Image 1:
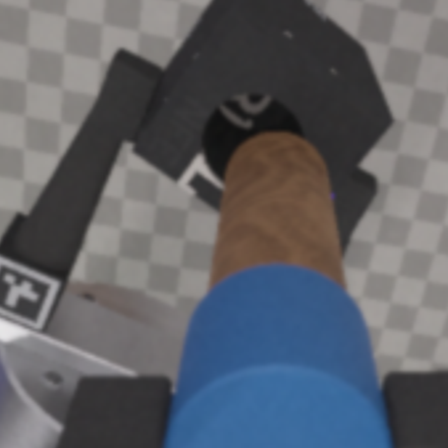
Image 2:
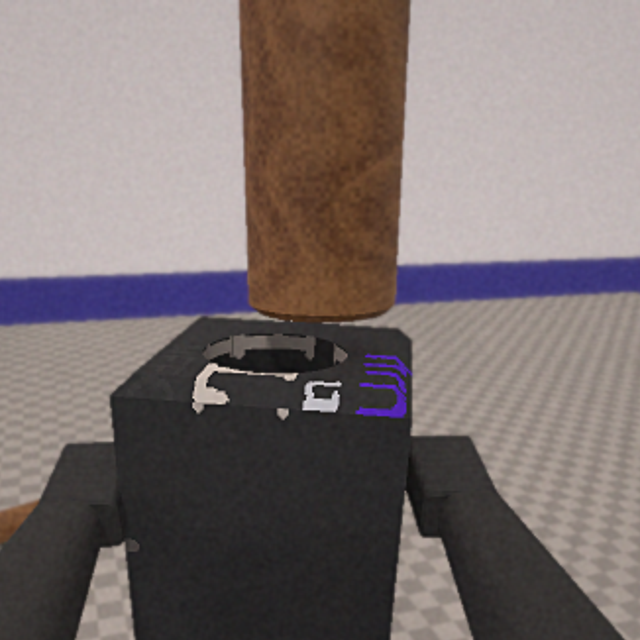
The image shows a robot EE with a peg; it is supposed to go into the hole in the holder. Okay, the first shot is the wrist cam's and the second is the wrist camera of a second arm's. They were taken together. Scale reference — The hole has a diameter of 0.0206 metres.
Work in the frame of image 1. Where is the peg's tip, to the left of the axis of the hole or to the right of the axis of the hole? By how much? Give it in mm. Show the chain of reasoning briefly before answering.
Tip at [277, 182], hole at [253, 146]
Gap along the axis ≈ 6.7 mm
Pushed straight in, it lands at [276, 171]
Its miss has a component of 23.4 px right
Scale that way ≈ 5.01 px/mm
Offset = 23.4 / 5.01 = 4.7 mm
=> 4.7 mm right
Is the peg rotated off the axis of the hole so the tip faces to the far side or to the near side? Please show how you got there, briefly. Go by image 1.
If it were straight, the peg would be seen about 19° from end-on
It's seen about 17° from end-on
Its back end leans 19 - 17 = 2° to the near side, so its tip points to the far side
=> far side
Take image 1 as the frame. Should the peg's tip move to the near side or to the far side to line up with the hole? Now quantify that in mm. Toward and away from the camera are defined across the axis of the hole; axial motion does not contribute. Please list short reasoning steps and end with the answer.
Image 1: tip at [277, 182], hole at [253, 146]
Image 2: tip at [321, 309], hole at [275, 351]
Let g be the gap along the axis, d the offset away from image 1's camera, and s the offset to the right in image 1
s ≈ 4.7 mm
In image 1 it looks 6.4 mm out along the axis: 0.3 g + 0.95 d - 0.04 s = 6.4
In image 2 it looks 5.8 mm out along the axis: 0.96 g - 0.25 d + 0.12 s = 5.8
Solving: g = 6.7 mm, d = 4.8 mm
=> 4.8 mm to the near side
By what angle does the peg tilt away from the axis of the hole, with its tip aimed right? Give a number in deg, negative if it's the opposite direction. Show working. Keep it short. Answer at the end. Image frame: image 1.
Tip at [277, 182]
50 mm back along its center line: [277, 280]
If it were straight, that would be at [279, 294]
The difference has a component of 2.1 px left
At about 6.7 px/mm, that's 2.1 / 6.7 = 0.3 mm
Its back end leans asin(0.3 / 50) = 0° that way
=> 0
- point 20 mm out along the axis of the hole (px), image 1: [252, 180]
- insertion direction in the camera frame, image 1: [-0.06, -0.53, 0.85]
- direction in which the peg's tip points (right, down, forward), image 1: [-0.05, -0.49, 0.87]
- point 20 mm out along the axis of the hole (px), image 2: [276, 202]
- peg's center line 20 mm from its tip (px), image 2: [323, 148]
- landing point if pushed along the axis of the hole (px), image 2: [320, 356]
